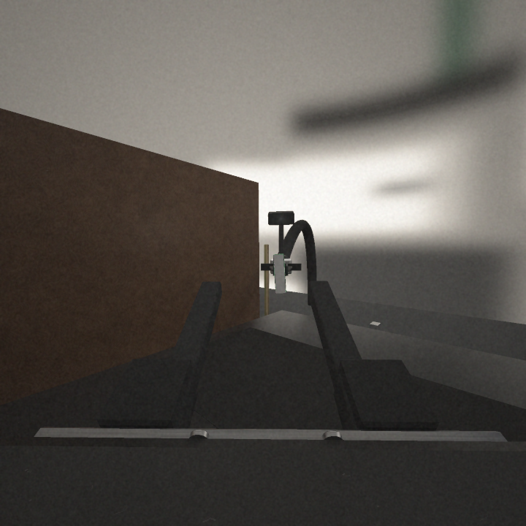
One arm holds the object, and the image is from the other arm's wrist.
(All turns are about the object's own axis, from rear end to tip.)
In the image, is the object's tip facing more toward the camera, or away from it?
Toward
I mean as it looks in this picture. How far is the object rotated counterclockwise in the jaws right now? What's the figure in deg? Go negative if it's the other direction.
4
